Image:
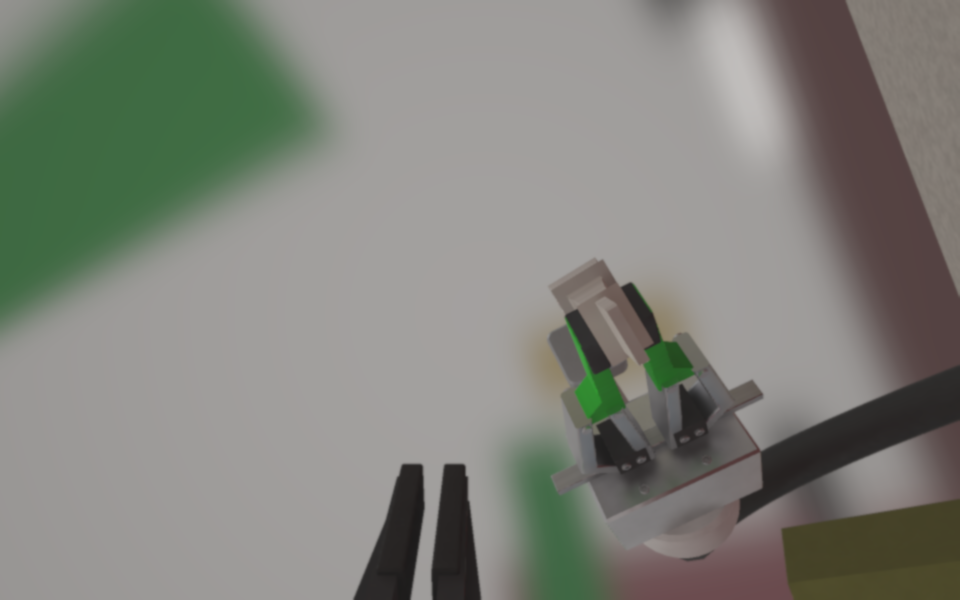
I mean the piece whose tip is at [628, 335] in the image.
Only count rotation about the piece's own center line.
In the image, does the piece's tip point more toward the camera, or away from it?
toward
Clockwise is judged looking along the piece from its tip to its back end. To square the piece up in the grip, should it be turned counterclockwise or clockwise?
clockwise
